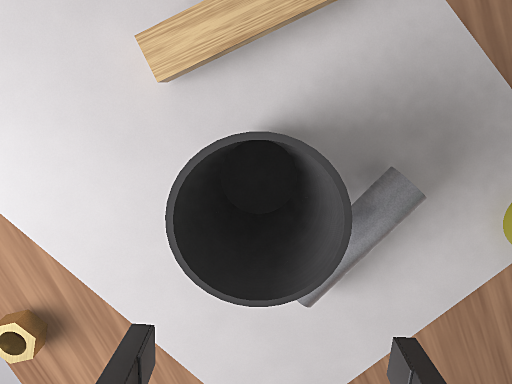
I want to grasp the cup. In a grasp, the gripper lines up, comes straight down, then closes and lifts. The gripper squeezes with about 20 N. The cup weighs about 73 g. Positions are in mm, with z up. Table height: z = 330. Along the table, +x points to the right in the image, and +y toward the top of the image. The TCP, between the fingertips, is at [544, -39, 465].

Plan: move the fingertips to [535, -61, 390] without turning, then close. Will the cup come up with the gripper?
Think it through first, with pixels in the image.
Open fingertips: [178, 290] and [327, 297]
Their height above the table: 60 mm
Way in: clear.
Between the pads: nothing. They close 5 mm to the side of it.
Answer: No.
